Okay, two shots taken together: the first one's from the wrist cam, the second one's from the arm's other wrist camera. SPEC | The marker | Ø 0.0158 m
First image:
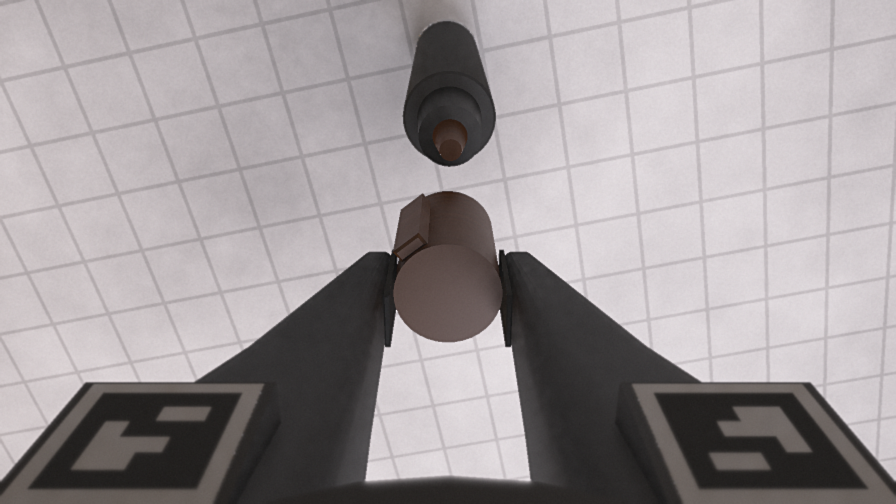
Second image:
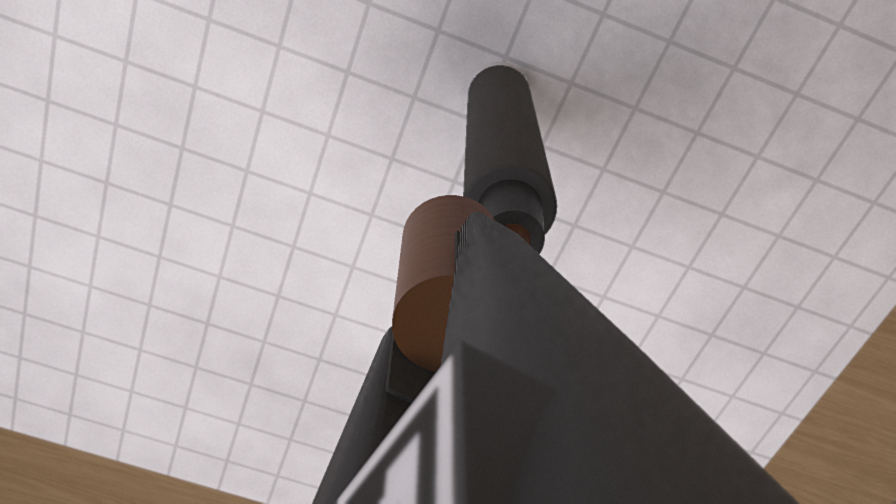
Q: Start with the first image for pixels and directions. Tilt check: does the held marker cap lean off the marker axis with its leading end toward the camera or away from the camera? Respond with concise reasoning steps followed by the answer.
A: If it were straight, the held marker cap would be seen about 23° from end-on
It's seen about 21° from end-on
Its rear end leans 23 - 21 = 2° toward the camera, so its leading end points away from the camera
So: away
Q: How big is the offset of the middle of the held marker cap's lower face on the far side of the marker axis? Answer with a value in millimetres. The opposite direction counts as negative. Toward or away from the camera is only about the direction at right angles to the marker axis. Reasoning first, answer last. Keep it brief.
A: The first image: leading end at x=447, y=233, marker at x=450, y=150
The second image: leading end at x=450, y=238, marker at x=515, y=263
Let g be the gap along the axis, d the offset away from the first image's camera, and s the offset to the right in the first image
s ≈ -1.1 mm
In the first image it looks 17.3 mm out along the axis: 0.28 g + 0.96 d + 0.01 s = 17.3
In the second image it looks -5.9 mm out along the axis: 0.48 g - 0.54 d + 0.69 s = -5.9
Solving: g = 7.2 mm, d = 15.9 mm
So: 15.9
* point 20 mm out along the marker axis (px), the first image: x=451, y=181
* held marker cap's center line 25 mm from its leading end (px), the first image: x=447, y=283
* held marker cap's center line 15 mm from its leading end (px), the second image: x=451, y=278
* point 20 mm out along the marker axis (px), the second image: x=520, y=315
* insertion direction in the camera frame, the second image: [0.04, -0.47, 0.88]
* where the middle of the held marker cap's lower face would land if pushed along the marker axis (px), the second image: x=451, y=222
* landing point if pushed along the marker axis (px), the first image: x=447, y=220
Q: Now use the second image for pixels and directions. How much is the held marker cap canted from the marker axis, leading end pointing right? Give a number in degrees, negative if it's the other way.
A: -2
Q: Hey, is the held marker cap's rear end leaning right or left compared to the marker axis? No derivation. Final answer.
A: right
